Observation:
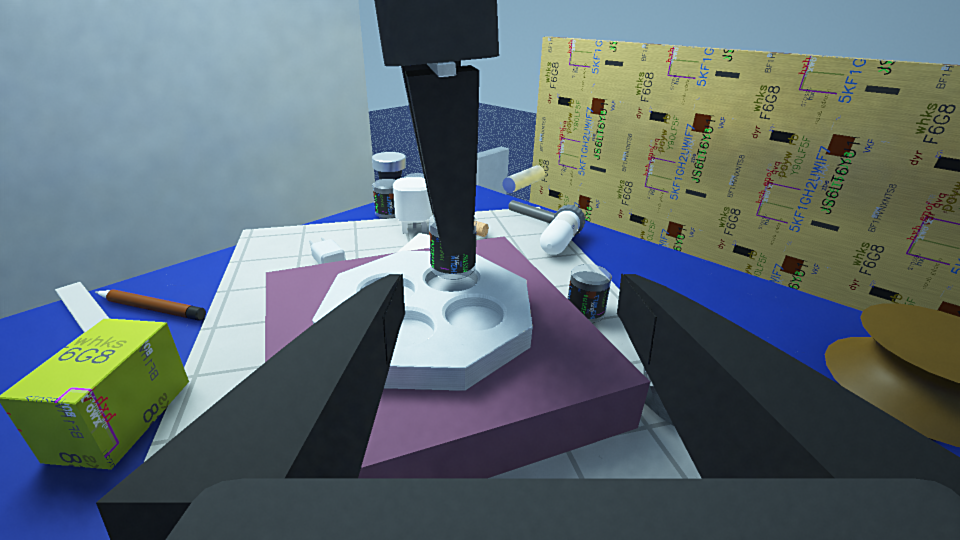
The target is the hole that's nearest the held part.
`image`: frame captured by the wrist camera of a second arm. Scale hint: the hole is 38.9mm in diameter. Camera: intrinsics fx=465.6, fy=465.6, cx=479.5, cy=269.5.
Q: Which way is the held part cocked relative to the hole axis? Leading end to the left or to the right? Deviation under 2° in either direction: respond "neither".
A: neither
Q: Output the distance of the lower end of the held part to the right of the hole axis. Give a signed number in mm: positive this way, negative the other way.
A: 1
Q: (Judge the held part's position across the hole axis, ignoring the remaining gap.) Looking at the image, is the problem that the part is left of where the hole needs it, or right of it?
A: It's right of it.
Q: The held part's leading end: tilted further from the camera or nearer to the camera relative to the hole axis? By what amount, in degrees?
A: further, 1°
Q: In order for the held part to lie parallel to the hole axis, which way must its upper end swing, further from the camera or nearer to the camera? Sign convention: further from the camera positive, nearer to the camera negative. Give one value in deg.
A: 1
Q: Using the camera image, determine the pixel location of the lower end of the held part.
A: [453, 269]
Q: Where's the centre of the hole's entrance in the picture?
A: [451, 276]
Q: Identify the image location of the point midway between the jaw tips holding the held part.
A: [453, 242]
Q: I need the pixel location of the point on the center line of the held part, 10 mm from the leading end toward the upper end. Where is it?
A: [453, 257]
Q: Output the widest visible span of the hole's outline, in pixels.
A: 53 px
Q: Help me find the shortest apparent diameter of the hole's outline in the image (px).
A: 26 px
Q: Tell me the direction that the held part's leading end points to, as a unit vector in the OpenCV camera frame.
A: [-0.03, 0.86, 0.52]
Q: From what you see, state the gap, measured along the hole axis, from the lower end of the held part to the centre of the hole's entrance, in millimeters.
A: 5 mm
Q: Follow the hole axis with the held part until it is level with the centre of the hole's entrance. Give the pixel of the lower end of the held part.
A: [453, 275]
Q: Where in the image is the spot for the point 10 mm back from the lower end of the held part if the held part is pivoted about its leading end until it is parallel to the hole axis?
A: [452, 257]
